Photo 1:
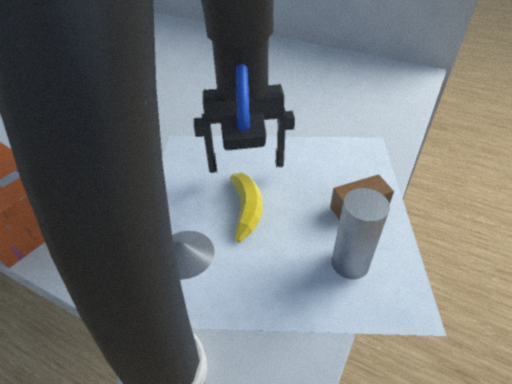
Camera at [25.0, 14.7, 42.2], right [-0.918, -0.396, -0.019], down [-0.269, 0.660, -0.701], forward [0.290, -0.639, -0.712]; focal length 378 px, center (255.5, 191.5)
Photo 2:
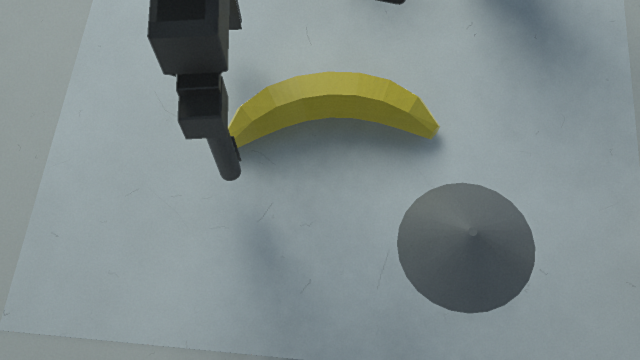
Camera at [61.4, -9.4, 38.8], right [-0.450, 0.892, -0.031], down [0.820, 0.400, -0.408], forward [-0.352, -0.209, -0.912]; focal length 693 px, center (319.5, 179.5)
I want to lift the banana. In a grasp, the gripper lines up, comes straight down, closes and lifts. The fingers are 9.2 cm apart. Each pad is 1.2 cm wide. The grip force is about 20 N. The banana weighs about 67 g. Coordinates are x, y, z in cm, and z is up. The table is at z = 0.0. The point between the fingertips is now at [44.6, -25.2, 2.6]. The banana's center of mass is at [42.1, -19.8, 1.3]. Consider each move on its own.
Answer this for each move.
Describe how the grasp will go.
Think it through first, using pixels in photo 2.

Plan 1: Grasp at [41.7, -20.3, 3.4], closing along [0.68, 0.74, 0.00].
Open fingertips: [298, 20] and [353, 142]
Their height above the table: 3.4 cm
Way in: clear.
Between the pads: nothing. They close 0.6 cm short of it.
Answer: The fingers miss it, and close on air.

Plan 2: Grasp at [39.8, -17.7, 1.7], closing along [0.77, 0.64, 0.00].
Open fingertips: [358, 26] and [396, 149]
Their height above the table: 1.7 cm
Way in: clear.
The fingers overlap it by 1.1 cm from their tips.
They meet a corner or a slope.
That's too steep for friction to hold.
Answer: It slips out of the fingers as they lift.

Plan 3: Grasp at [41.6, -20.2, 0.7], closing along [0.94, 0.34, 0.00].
Open fingertips: [318, 165] and [335, 40]
Their height above the table: 0.7 cm
Way in: clear.
The fingers overlap it by 2.1 cm from their tips.
Width at the pads: 3.4 cm
Once gripped, the pads press on it about 10° from head-on.
Weight: about 67 g
Center of mass: [329, 103], 0.6 cm horizontally from the middle of where it's gripped
The pads can hold that.
Answer: It's held firmly, and lifts cleanly.

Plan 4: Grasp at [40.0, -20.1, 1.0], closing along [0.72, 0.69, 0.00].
Open fingertips: [318, 24] and [362, 141]
Their height above the table: 1.0 cm
Way in: clear.
The fingers overlap it by 1.9 cm from their tips.
Width at the pads: 3.4 cm
Once gripped, the pads press on it about 10° from head-on.
Weight: about 67 g
Center of mass: [329, 103], 1.3 cm horizontally from the middle of where it's gripped
The pads can hold that.
Answer: It's held firmly, and lifts cleanly.

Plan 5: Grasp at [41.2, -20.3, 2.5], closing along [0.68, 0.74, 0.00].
Open fingertips: [302, 23] and [356, 142]
Their height above the table: 2.5 cm
Way in: clear.
The fingers overlap it by 0.3 cm from their tips.
They meet a corner or a slope.
That's too steep for friction to hold.
Answer: It slips out of the fingers as they lift.

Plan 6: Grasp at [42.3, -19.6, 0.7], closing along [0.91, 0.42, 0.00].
Open fingertips: [328, 180] and [332, 52]
Their height above the table: 0.7 cm
Way in: clear.
The fingers overlap it by 2.1 cm from their tips.
Width at the pads: 3.2 cm
Once gripped, the pads press on it about 5° from head-on.
Weight: about 67 g
Center of mass: [329, 103], 0.6 cm horizontally from the middle of where it's gripped
The pads can hold that.
Answer: It's held firmly, and lifts cleanly.
